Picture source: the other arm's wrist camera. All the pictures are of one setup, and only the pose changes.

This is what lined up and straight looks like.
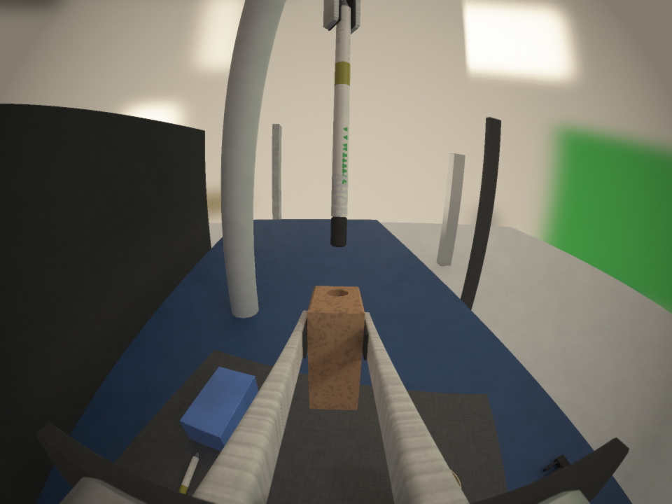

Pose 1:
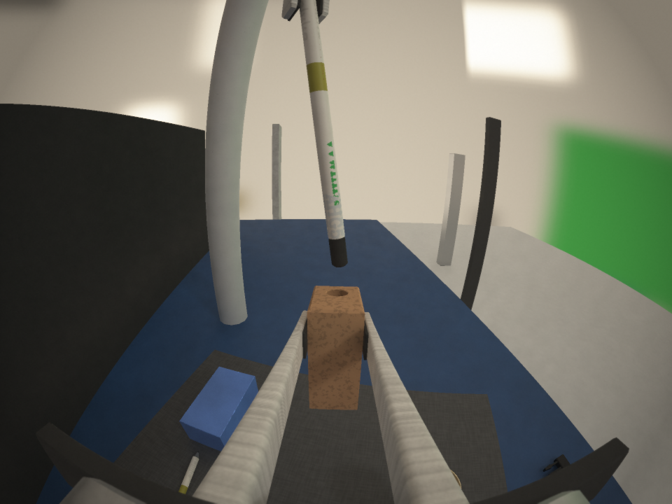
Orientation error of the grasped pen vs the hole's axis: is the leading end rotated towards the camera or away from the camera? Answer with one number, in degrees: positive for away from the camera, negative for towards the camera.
10.6
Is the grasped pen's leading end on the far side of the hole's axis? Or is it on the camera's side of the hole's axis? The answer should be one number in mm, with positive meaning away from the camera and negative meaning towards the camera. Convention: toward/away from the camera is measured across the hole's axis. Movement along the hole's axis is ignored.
-2
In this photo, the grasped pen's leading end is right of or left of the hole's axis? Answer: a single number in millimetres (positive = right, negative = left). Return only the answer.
1
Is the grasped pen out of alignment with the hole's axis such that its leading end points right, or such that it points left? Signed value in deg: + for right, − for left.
7.8
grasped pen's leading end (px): (339, 264)
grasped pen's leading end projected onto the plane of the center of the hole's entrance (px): (339, 294)
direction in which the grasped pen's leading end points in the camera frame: [0.12, 0.93, 0.35]
